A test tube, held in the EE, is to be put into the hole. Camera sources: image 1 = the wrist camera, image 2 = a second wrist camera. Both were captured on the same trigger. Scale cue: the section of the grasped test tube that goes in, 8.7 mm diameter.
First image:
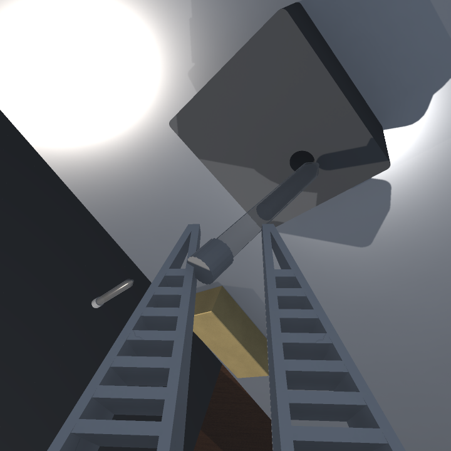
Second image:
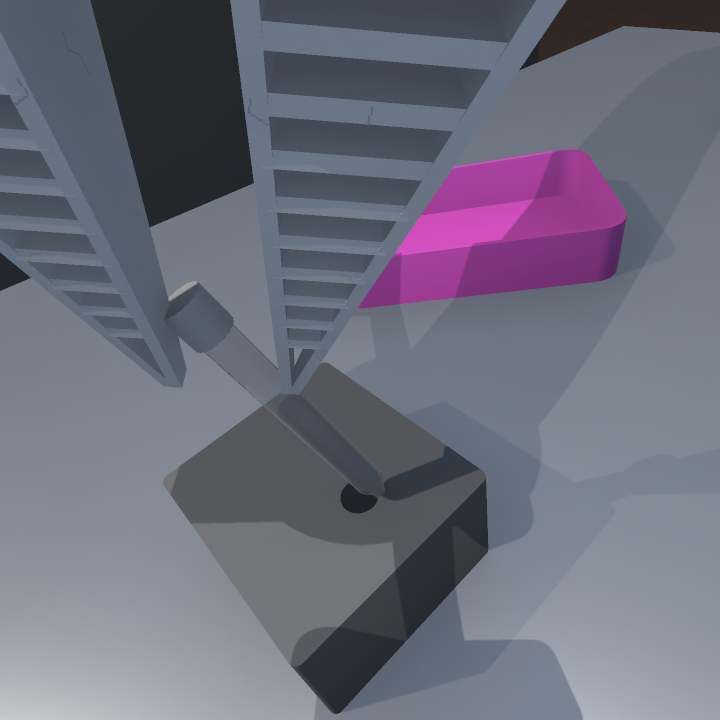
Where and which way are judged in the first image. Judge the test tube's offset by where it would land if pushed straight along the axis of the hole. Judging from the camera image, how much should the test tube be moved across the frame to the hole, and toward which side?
7.0 mm toward the left
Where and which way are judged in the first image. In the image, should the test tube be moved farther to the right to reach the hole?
No
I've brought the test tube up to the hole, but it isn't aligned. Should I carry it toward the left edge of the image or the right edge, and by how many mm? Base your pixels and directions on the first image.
The left edge, 7.0 mm
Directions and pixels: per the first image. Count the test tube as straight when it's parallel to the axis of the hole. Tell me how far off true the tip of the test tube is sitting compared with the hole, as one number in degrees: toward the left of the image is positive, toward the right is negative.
-20°
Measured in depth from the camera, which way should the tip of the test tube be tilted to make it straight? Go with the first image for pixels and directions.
Away from the camera
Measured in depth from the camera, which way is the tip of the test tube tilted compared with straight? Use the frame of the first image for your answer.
Toward the camera
